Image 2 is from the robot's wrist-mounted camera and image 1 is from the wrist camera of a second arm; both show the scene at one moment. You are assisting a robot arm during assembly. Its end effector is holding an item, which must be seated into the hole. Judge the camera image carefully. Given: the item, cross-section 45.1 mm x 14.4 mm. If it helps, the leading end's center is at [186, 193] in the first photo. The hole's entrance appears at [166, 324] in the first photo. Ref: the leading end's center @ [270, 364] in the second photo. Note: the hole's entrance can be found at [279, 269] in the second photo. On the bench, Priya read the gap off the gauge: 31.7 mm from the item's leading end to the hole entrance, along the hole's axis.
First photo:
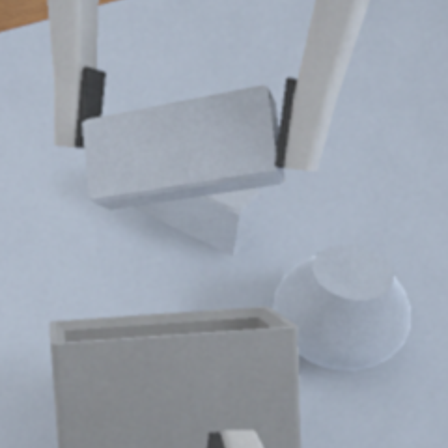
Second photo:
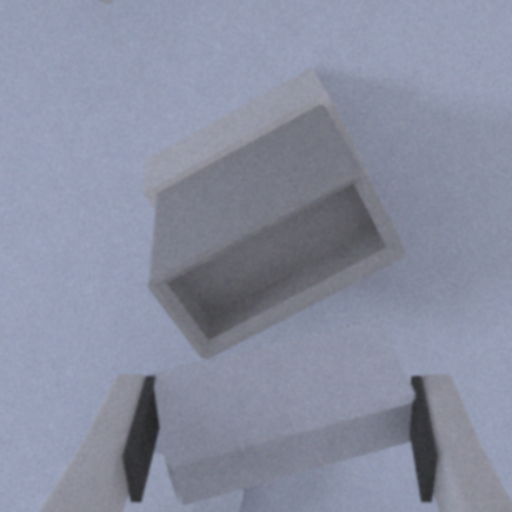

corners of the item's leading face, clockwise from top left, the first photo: [94, 203], [274, 175], [281, 184], [110, 210]
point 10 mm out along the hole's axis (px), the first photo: [164, 284]
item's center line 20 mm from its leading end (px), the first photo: [178, 114]
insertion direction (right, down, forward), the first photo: [0.07, 0.99, 0.13]
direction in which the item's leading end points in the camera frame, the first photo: [0.08, 0.99, -0.12]
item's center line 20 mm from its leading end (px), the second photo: [296, 448]
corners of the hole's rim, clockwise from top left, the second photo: [166, 287], [355, 186], [389, 251], [208, 345]
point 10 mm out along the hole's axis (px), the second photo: [284, 290]
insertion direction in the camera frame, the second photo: [-0.15, -0.44, 0.89]
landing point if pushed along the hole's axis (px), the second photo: [256, 285]
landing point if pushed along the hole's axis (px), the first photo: [193, 321]

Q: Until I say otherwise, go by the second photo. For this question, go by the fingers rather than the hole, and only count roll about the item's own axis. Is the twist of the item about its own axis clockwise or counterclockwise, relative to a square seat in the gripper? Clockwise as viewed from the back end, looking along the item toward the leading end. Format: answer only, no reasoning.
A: counterclockwise

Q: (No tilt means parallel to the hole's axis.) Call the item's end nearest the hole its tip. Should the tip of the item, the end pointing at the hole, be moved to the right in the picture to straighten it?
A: Yes

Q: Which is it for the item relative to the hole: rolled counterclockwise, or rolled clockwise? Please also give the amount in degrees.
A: clockwise, 22 degrees

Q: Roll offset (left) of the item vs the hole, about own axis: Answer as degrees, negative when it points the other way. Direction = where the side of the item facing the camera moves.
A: -22

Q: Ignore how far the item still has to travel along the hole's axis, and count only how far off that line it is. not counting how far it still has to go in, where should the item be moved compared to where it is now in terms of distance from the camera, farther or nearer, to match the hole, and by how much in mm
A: nearer, 3.1 mm

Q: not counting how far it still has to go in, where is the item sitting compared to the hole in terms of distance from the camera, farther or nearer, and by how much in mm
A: farther, 3.1 mm

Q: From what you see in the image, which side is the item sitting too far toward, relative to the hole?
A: The left

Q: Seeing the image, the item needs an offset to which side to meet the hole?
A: The right

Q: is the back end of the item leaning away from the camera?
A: yes

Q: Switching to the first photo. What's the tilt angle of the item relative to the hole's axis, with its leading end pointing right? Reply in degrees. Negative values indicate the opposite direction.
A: 3

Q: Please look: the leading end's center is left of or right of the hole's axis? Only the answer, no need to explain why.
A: right
